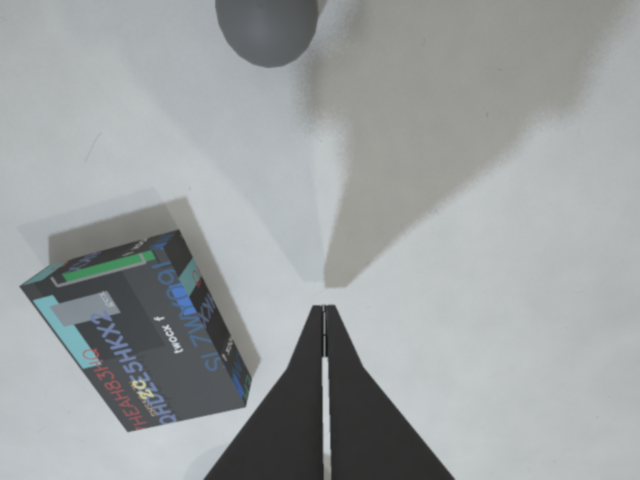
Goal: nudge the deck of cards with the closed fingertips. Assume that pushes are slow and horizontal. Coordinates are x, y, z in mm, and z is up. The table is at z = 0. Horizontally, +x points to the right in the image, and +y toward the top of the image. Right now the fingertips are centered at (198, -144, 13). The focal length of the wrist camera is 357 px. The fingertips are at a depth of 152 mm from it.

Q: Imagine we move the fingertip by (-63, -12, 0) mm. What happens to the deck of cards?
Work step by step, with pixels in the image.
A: The push goes from (324, 314) to (180, 337).
In the image, it goes mostly left.
The center of mass is at (151, 338). Projected to the push's height, it's at (147, 344).
The push's line passes through the center of mass.
Pushing left, through the center of mass, slides it with almost no turn.
Answer: It slides along with almost no turn.

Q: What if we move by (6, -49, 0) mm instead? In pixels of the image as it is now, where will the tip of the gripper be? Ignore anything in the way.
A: (336, 397)

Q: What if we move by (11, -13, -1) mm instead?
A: (348, 336)
